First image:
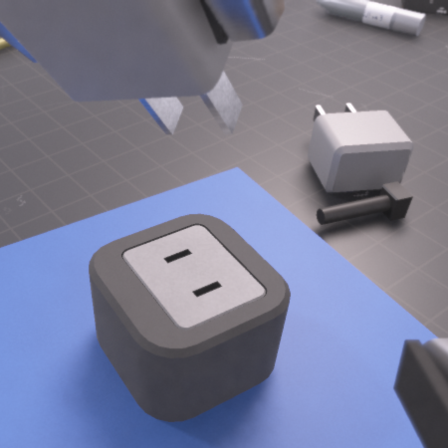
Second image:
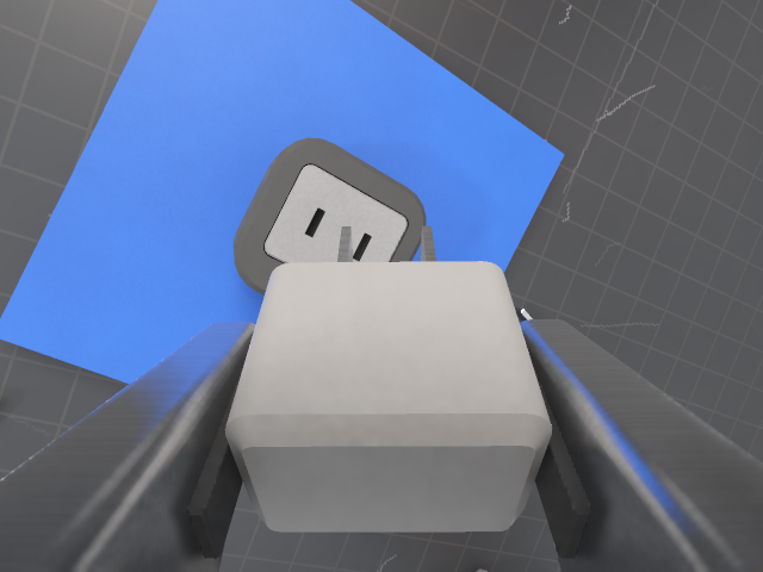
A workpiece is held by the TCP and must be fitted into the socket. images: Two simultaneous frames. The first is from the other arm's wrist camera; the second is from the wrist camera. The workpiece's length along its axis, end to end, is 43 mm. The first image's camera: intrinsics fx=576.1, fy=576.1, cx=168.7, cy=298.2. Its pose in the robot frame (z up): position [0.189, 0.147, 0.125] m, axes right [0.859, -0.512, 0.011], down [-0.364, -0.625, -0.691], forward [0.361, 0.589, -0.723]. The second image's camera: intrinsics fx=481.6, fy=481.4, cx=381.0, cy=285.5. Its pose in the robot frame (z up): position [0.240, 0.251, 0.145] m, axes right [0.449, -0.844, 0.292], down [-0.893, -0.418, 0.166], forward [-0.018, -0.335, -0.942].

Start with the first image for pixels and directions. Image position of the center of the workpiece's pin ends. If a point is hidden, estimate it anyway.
(204, 121)
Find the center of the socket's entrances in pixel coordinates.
(192, 271)
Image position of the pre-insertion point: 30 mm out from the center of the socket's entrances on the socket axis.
(198, 159)
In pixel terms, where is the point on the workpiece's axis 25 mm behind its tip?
(135, 18)
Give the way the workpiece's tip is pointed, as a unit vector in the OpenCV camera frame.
[0.47, 0.37, 0.80]
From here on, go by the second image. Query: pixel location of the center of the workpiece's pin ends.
(386, 241)
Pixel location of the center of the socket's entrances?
(339, 235)
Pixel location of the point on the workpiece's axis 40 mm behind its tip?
(388, 468)
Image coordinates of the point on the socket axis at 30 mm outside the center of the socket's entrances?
(374, 246)
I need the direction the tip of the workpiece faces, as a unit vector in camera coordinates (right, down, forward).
[0.00, -0.63, 0.77]
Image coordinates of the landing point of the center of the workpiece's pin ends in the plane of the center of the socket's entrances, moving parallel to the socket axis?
(338, 228)
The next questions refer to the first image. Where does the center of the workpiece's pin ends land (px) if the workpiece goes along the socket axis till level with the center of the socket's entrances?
(195, 268)
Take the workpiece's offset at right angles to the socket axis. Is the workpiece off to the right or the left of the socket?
It's off to the right.
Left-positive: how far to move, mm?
0.7 mm
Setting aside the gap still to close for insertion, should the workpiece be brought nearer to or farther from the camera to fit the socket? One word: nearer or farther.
nearer
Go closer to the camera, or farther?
Closer.
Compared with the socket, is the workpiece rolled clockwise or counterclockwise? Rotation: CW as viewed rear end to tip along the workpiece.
Counterclockwise
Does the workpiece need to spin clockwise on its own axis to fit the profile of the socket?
Yes
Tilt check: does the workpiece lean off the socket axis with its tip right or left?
Right
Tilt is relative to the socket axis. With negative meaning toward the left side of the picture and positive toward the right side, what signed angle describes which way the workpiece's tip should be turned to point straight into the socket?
-27°
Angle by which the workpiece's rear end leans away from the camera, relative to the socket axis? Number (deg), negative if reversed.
-21
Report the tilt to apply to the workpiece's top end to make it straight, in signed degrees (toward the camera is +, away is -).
-21°
